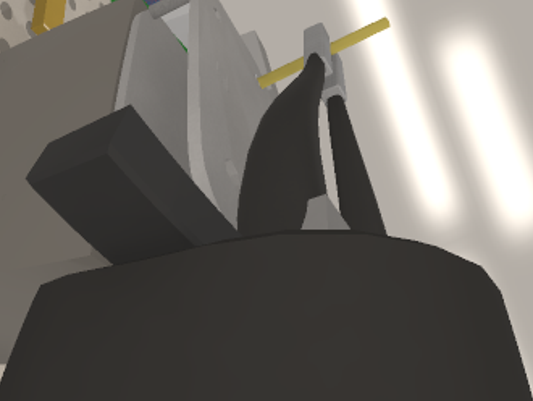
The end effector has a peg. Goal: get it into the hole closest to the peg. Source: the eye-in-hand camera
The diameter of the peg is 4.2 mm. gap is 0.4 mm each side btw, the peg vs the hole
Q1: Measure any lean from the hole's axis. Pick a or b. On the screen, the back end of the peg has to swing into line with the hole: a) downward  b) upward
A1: a
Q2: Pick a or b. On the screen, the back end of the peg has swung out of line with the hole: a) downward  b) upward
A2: b
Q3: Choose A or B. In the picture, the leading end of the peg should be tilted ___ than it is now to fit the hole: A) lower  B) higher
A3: B
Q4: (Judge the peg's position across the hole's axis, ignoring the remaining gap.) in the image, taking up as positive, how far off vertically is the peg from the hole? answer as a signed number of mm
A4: -1 mm
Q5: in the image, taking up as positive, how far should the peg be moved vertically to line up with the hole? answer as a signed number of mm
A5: +1 mm
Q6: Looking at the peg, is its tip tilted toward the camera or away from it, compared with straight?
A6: toward
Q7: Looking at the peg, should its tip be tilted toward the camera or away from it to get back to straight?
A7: away
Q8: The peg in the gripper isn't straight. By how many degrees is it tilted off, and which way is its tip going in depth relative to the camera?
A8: 7°, tip toward the camera
